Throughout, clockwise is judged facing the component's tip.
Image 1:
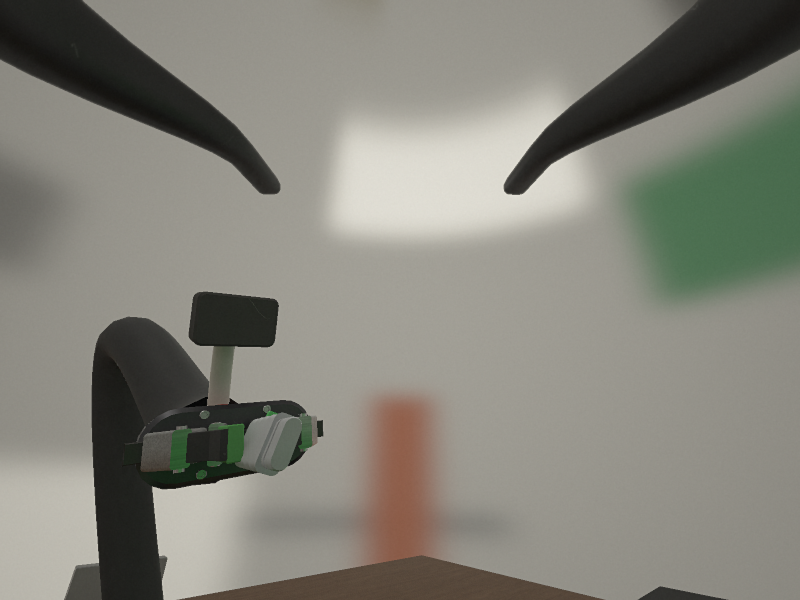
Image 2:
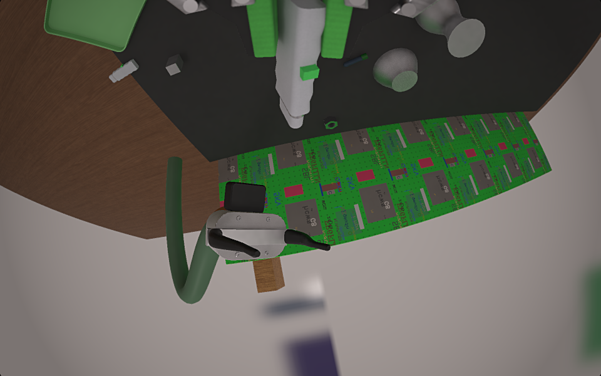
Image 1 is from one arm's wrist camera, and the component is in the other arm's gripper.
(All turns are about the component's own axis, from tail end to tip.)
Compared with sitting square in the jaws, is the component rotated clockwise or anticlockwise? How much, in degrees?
clockwise, 25°
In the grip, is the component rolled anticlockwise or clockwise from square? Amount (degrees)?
clockwise, 25°
